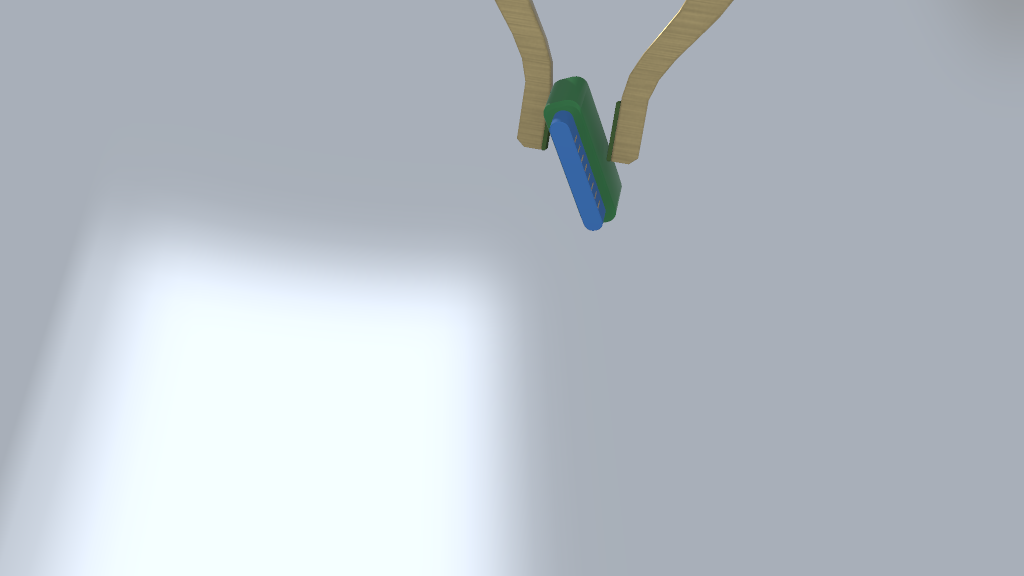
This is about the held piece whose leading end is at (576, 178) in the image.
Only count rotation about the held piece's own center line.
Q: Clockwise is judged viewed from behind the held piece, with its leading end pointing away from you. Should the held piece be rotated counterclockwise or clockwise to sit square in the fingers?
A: Counterclockwise
